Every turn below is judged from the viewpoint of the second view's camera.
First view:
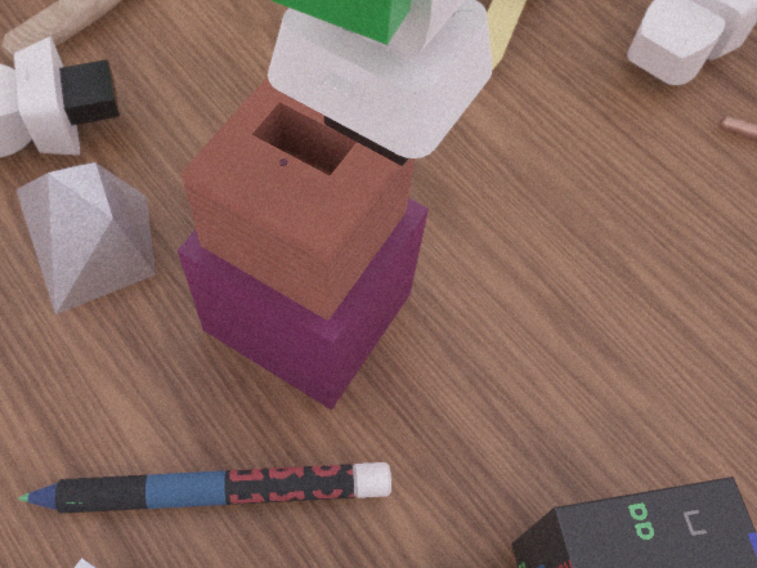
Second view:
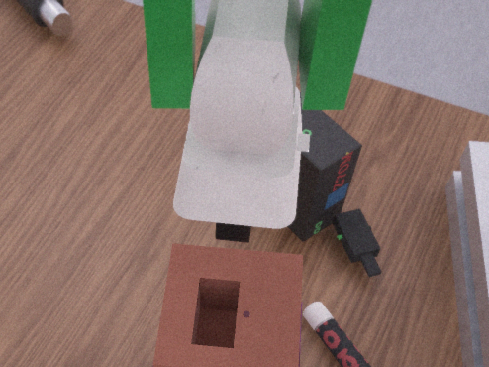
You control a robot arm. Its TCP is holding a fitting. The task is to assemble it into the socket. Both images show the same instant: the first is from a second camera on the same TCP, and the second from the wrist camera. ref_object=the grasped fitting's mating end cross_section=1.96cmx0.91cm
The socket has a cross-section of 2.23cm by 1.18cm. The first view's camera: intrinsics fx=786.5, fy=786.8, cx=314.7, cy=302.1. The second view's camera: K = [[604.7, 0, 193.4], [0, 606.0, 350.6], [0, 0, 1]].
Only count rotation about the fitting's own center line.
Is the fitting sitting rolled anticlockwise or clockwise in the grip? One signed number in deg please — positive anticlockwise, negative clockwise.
-7

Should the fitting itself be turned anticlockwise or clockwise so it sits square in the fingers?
anticlockwise

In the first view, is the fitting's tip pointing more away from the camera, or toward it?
away
